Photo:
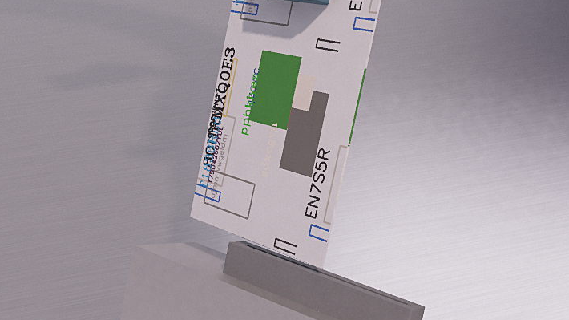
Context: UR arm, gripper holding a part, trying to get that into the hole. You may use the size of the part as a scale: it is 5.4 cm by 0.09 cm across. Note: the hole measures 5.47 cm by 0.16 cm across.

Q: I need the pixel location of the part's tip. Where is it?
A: [251, 241]
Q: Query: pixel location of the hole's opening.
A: [320, 272]
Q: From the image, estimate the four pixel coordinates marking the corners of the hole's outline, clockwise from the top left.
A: [245, 245], [248, 245], [406, 303], [403, 303]
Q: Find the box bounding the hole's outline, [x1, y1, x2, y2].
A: [245, 245, 406, 303]
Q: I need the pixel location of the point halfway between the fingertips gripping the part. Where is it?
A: [298, 2]
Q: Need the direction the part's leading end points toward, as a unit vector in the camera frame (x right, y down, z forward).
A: [-0.20, 0.97, 0.11]
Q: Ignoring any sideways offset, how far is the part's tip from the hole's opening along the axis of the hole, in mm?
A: 2 mm
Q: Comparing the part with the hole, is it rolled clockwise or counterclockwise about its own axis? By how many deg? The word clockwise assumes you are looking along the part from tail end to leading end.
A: 6° clockwise
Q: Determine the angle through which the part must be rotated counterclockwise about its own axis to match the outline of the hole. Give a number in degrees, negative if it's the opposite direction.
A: +6
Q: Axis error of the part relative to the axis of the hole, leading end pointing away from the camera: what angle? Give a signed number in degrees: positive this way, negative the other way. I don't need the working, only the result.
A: 0
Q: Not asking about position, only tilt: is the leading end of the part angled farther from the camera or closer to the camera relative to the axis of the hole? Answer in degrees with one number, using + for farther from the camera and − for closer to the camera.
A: 0
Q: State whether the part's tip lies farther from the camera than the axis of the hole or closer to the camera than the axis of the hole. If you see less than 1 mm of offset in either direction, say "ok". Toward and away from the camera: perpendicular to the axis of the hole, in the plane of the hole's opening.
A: Farther
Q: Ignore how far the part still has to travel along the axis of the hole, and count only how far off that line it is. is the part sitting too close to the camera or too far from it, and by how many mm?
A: too far from the camera, 13 mm
